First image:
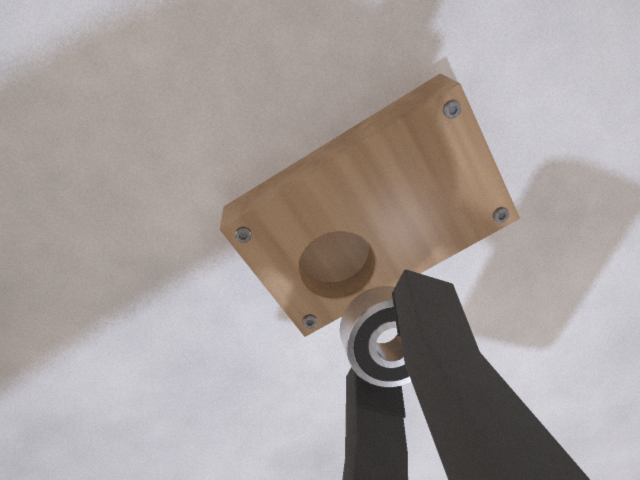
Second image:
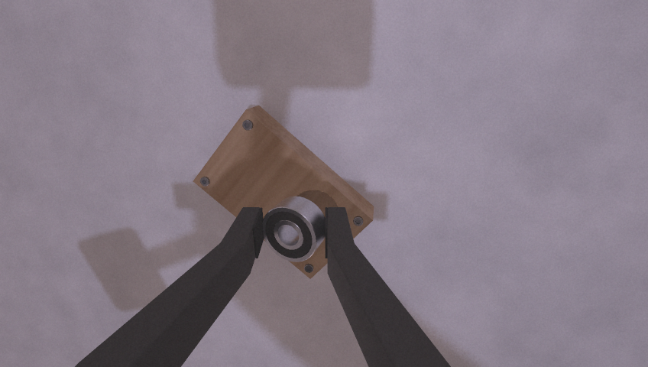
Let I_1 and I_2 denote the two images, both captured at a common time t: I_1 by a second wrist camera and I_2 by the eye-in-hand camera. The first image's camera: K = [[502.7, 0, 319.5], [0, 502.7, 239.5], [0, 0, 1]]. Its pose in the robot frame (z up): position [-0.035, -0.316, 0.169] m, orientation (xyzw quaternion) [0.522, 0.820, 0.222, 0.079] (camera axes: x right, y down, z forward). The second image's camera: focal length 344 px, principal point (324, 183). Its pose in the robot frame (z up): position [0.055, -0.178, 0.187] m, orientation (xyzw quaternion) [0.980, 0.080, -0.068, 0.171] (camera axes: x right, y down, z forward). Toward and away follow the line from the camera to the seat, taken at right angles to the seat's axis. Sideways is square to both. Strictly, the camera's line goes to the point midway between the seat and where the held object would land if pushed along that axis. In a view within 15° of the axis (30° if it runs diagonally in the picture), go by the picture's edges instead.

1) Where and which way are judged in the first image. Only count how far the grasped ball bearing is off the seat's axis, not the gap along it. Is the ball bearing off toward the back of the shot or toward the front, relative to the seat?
Toward the back
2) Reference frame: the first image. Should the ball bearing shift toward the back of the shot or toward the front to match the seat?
Toward the front
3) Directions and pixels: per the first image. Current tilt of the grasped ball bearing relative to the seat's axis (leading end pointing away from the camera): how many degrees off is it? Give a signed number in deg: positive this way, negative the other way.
12
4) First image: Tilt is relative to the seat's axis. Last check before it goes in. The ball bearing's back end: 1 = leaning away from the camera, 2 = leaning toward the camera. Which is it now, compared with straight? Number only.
2
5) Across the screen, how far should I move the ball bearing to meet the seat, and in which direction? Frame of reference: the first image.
8 mm to the left
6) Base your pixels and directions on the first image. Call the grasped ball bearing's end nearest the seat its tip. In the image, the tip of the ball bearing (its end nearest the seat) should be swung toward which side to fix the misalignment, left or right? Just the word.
right
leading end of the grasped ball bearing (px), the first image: (382, 327)
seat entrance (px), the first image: (337, 266)
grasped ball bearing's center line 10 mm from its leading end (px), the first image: (391, 342)
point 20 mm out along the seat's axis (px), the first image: (345, 298)
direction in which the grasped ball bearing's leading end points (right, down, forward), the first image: [-0.12, -0.23, 0.96]
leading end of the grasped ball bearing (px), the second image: (300, 222)
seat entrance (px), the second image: (314, 213)
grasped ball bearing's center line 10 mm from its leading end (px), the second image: (289, 233)
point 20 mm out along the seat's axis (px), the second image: (306, 230)
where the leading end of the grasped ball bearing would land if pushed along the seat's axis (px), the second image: (313, 196)
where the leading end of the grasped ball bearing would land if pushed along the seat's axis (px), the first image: (363, 272)
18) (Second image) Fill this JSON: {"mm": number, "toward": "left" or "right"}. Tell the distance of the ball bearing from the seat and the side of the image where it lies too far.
{"mm": 4, "toward": "left"}
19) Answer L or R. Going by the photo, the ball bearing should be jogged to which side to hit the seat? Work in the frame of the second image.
R
